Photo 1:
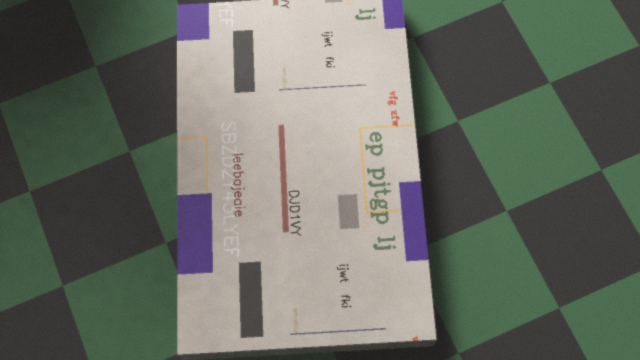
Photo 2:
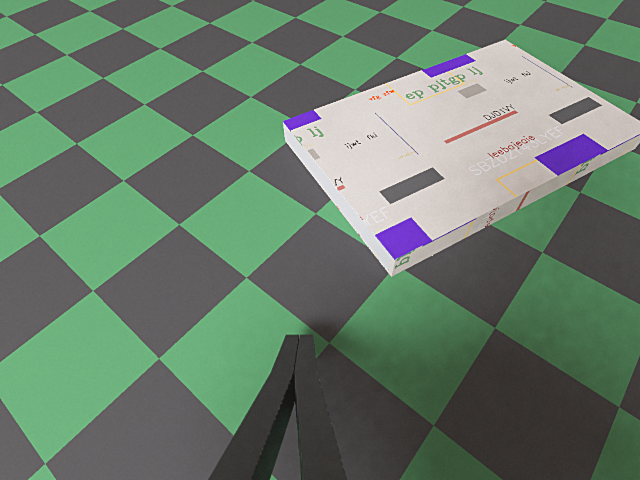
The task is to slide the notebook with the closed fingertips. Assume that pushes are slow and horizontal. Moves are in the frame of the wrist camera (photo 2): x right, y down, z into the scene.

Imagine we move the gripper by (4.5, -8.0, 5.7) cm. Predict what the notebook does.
It slides, and turns clockwise by about 15° (seen from above).
